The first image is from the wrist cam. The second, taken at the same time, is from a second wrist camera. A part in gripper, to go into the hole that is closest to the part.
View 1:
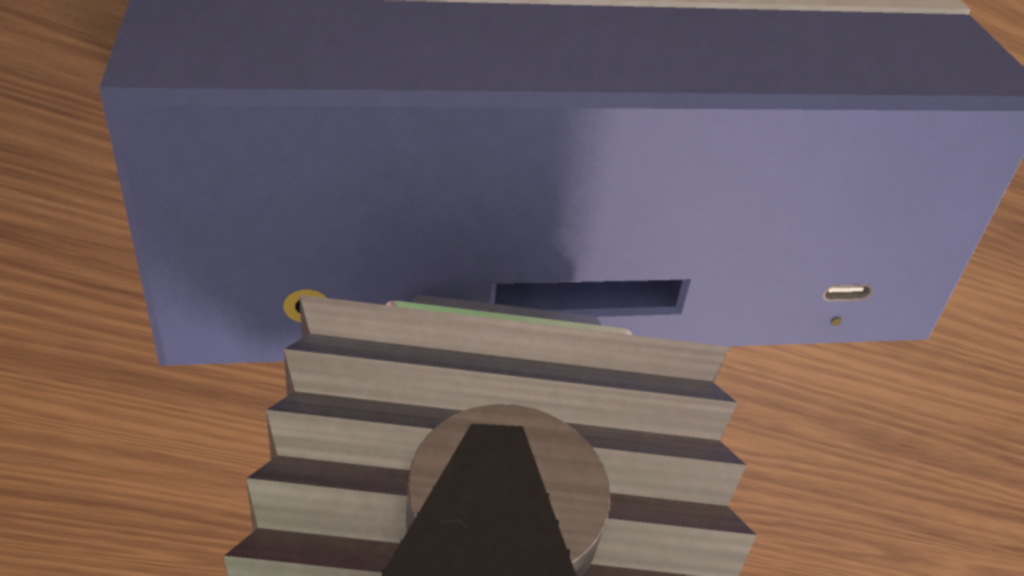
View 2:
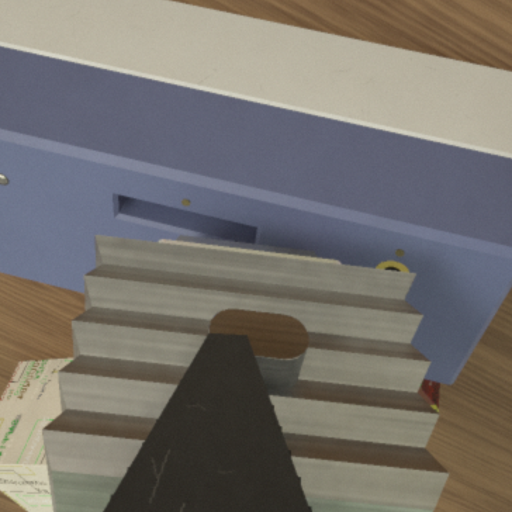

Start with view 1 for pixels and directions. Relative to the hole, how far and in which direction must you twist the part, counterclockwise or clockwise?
Twist it 2° counterclockwise.

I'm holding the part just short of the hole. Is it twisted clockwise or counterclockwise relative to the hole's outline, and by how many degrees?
Clockwise, 2 degrees.

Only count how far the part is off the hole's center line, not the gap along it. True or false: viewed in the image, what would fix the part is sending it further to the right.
True

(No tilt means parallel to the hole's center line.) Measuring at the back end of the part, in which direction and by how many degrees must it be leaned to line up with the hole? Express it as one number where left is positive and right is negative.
-11°

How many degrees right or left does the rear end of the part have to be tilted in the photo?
11° right.

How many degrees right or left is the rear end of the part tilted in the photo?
11° left.

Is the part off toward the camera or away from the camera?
toward the camera

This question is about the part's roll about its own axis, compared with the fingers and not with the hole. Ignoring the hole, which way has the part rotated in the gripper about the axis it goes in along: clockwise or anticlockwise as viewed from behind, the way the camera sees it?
clockwise
